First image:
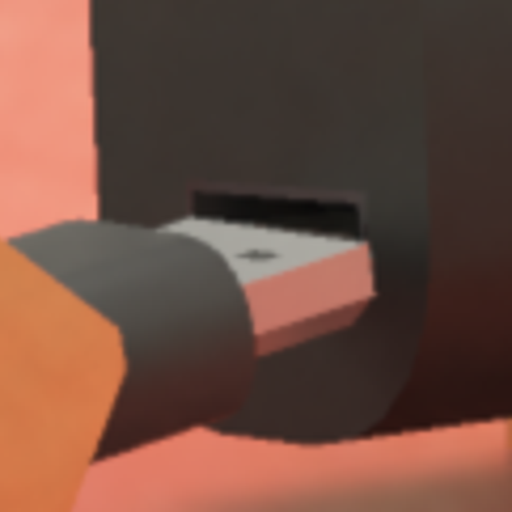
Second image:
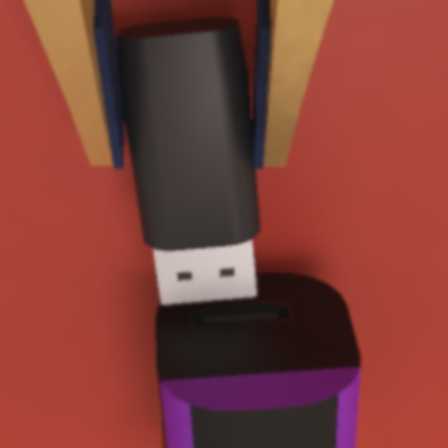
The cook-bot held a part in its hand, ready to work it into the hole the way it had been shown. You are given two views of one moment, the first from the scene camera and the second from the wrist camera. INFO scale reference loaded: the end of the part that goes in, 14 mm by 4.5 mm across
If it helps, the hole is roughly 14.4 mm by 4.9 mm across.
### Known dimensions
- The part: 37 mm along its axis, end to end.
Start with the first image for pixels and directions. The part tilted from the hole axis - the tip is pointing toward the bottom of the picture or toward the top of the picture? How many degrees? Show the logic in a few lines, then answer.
Tip at (286,271)
10 mm back along its center line: (138,320)
If it were straight, that would be at (130,289)
The difference has a component of 31.1 px toward the bottom of the picture
At about 19.73 px/mm, that's 31.1 / 19.73 = 1.6 mm
Its tail end leans asin(1.6 / 10) = 9° that way, so its tip points toward the top of the picture
=> Up, 9°

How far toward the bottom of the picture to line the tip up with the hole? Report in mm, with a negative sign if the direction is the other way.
-1.5

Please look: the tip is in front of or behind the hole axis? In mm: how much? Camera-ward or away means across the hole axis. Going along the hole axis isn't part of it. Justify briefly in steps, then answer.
The first image: tip at (286,271), hole at (276,243)
The second image: tip at (209,295), hole at (240,312)
Let g be the gap along the axis, d the offset away from the first image's camera, and s the offset downward in the first image
s ≈ 1.5 mm
In the first image it looks -0.4 mm out along the axis: 0.8 g + 0.6 d = -0.4
In the second image it looks -4.5 mm across the axis (right is positive): 0.98 d - 0.17 s = -4.5
Solving: g = 2.7 mm, d = -4.3 mm
=> In front, 4.3 mm
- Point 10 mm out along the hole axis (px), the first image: (122,260)
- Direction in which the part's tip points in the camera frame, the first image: [0.76, -0.27, 0.59]
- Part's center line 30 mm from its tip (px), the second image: (184,82)
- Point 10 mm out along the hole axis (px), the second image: (238,253)
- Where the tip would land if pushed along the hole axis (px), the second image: (210,311)
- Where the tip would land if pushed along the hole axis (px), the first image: (329,266)
